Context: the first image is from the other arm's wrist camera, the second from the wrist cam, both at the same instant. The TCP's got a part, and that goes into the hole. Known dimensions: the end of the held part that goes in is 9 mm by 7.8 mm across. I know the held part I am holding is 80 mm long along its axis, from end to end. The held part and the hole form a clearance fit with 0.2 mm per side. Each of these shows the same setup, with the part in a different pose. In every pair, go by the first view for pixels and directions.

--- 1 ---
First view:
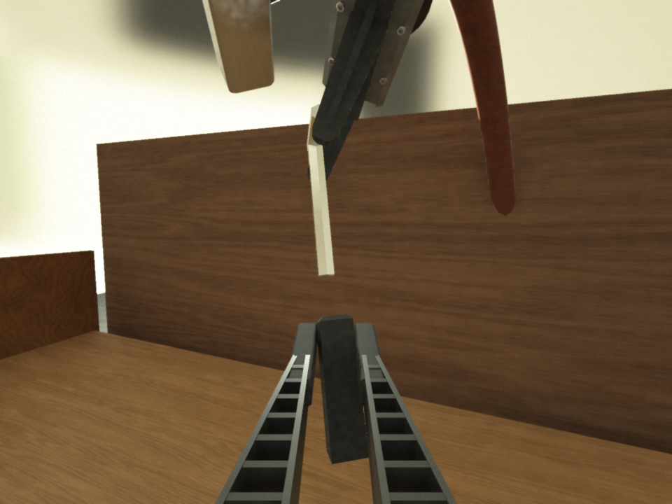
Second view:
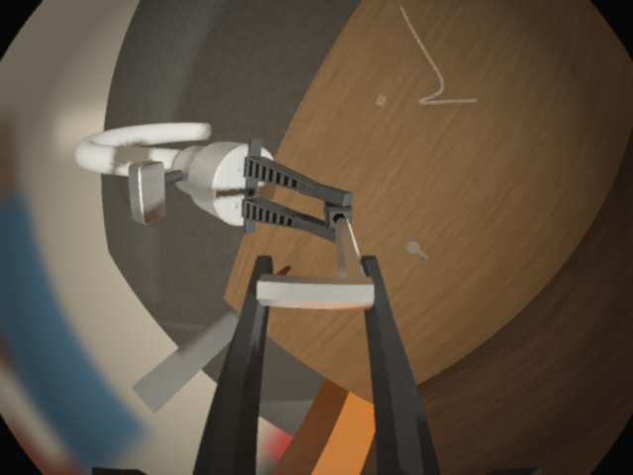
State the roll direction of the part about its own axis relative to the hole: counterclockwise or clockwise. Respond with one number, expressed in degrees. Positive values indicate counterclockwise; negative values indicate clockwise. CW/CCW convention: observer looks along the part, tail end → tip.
0
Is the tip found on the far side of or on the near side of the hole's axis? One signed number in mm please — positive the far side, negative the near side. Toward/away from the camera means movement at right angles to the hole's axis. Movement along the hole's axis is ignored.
0
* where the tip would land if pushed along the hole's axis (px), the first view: (330, 316)

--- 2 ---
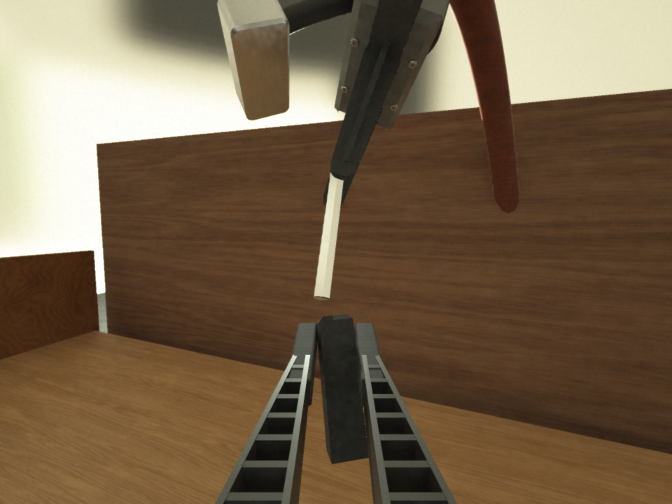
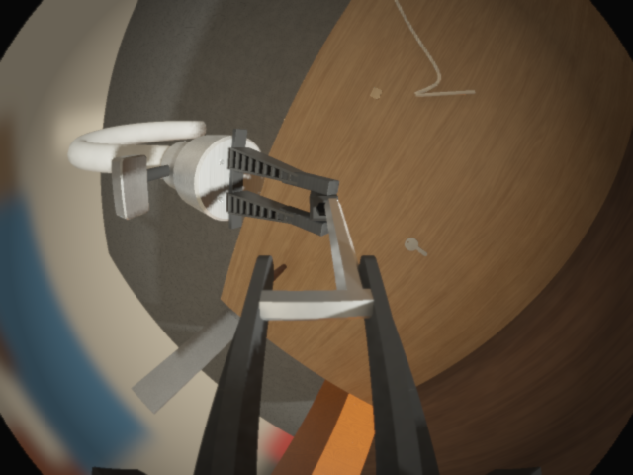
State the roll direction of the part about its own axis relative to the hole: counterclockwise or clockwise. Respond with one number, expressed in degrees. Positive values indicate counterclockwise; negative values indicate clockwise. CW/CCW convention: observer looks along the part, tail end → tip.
0
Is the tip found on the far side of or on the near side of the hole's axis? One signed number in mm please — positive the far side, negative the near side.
4
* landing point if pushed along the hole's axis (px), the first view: (323, 318)

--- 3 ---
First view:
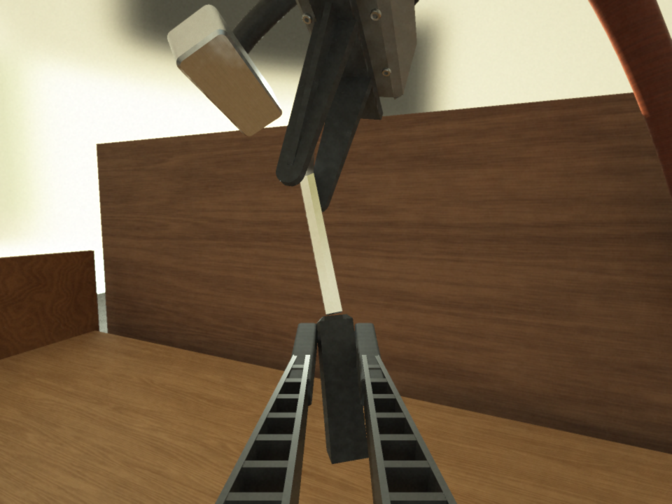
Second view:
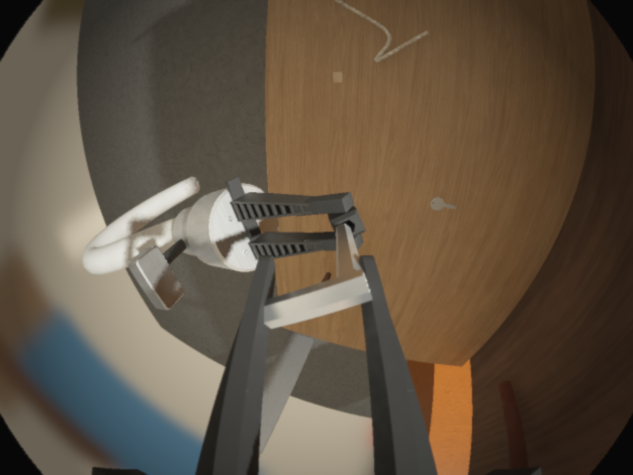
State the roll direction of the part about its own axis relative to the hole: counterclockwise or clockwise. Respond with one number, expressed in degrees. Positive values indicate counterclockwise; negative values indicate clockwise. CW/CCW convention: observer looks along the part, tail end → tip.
-4
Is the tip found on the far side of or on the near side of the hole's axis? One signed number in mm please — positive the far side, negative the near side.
-3
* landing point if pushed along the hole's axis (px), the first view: (334, 315)
